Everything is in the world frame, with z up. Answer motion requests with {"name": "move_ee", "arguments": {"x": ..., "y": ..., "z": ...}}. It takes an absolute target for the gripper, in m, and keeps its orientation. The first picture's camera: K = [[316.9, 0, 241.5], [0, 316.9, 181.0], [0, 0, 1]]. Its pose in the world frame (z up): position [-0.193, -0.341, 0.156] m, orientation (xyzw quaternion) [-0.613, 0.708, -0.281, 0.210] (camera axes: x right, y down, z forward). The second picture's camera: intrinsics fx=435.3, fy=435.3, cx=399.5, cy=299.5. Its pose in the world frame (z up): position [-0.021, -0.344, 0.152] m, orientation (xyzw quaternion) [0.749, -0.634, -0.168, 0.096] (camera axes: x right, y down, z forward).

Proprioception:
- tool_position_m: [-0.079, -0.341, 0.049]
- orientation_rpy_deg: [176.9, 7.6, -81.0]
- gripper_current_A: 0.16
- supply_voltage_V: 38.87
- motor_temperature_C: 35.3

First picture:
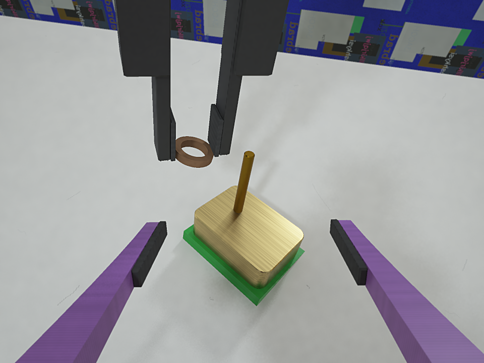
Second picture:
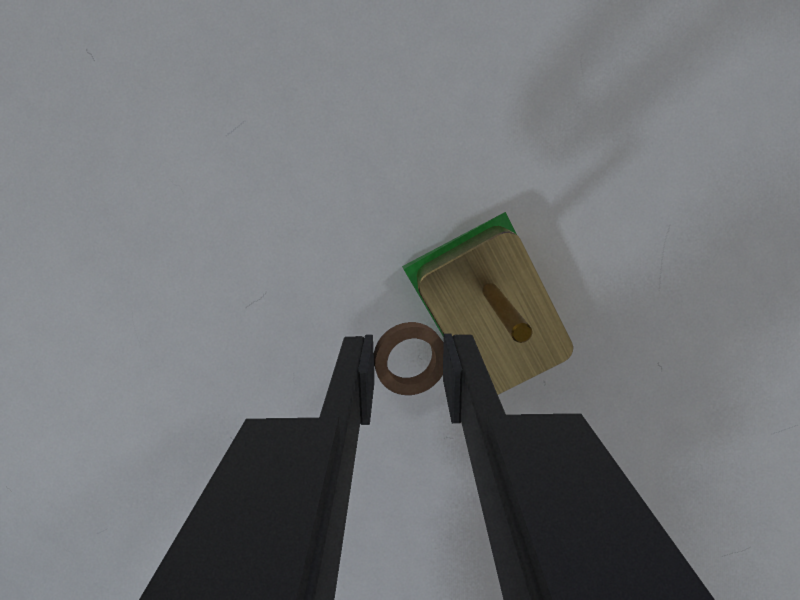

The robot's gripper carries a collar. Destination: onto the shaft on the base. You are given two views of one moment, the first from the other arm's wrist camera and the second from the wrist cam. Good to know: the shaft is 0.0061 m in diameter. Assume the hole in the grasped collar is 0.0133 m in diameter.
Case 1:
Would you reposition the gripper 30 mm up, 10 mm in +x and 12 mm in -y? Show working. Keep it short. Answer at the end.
Now at [-0.079, -0.341, 0.049]
Move by [0.010, -0.012, 0.030]
x: -0.079 + 0.010 = -0.069
y: -0.341 - 0.012 = -0.353
z: 0.049 + 0.030 = 0.079
So: {"name": "move_ee", "arguments": {"x": -0.069, "y": -0.353, "z": 0.079}}
